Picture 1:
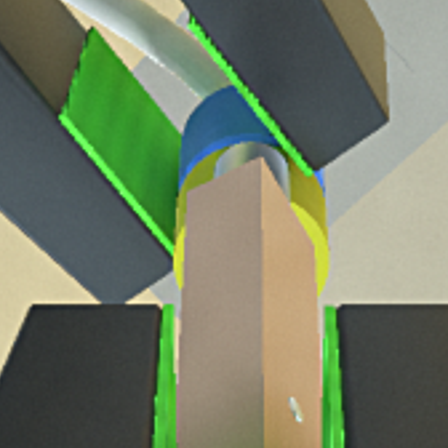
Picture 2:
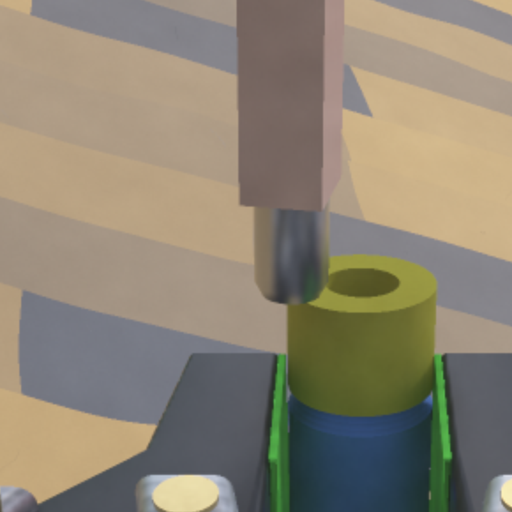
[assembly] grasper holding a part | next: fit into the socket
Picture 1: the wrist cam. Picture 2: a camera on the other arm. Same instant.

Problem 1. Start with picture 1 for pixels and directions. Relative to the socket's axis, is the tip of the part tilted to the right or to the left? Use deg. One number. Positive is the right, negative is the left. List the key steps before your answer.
Tip at (251,169)
30 mm back along its center line: (251,371)
If it were straight, that would be at (251,363)
The difference has a component of 0.0 px to the right
At about 15.23 px/mm, that's 0.0 / 15.23 = 0.0 mm
Its rear end leans asin(0.0 / 30) = 0° that way
Answer: 0
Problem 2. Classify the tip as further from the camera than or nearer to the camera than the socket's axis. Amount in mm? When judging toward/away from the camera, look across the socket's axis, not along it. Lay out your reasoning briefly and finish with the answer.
Picture 1: tip at (251,169), socket at (251,262)
Picture 2: tip at (291,293), socket at (361,282)
Let g be the gap along the axis, d the offset away from picture 1's camera, and s the offset to the right in picture 1
s ≈ 0.0 mm
In picture 1 it looks -7.2 mm out along the axis: 0.46 g + 0.89 d = -7.2
In picture 2 it looks -0.9 mm out along the axis: 0.92 g + 0.31 d + 0.23 s = -0.9
Solving: g = 2.1 mm, d = -9.2 mm
Answer: Nearer, 9.2 mm
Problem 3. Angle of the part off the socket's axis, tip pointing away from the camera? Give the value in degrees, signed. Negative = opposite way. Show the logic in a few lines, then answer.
If it were straight, the part would be seen about 25° from end-on
It's seen about 26° from end-on
Its rear end leans 26 - 25 = 1° further from the camera, so its tip points nearer to the camera
Answer: -1
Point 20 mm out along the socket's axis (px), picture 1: (251,389)
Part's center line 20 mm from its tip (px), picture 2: (292,37)
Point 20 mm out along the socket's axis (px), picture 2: (364,43)
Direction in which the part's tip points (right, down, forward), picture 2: [-0.02, 0.91, 0.42]
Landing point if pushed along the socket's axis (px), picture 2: (291,317)
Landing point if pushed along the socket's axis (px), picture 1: (251,157)
